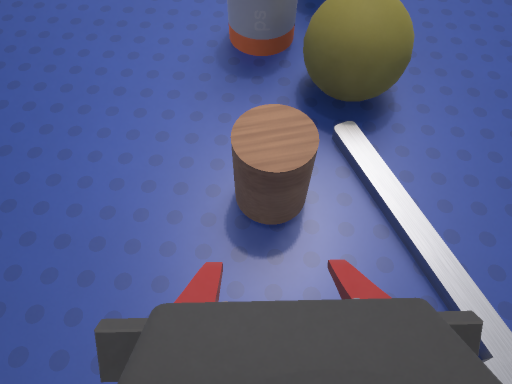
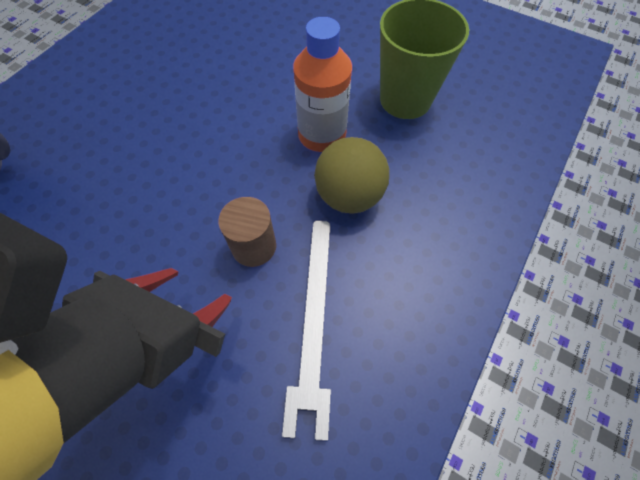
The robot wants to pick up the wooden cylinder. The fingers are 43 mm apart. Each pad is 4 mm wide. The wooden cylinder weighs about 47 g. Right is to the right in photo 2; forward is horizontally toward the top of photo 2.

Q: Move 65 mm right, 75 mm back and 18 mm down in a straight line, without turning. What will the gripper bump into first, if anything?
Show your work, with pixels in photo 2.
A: Path of the gripper's tip: [201, 284] to [280, 387]
Height above the table: 49 mm to 31 mm
Nothing is in the way.
Answer: Nothing
